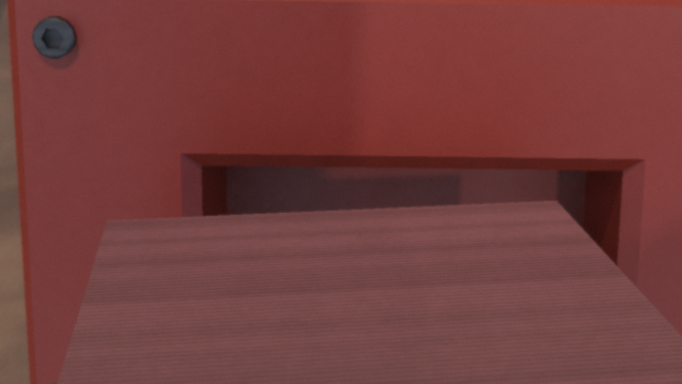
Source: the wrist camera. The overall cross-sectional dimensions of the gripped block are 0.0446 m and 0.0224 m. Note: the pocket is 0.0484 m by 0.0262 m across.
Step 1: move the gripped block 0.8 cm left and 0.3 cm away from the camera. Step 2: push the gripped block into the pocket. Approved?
No. That move goes the wrong way. Swing the gripped block's back end 7.5 degrees left, pivoting on its leading end. Shift the gripped block 0.8 cm right and 0.3 cm away from the camera. Then slide it straight in.
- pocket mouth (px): (410, 282)
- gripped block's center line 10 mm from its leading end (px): (349, 359)
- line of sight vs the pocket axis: 22.4 degrees
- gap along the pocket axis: 1.6 cm
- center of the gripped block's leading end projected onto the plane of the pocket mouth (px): (342, 257)
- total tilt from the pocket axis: 7.5 degrees
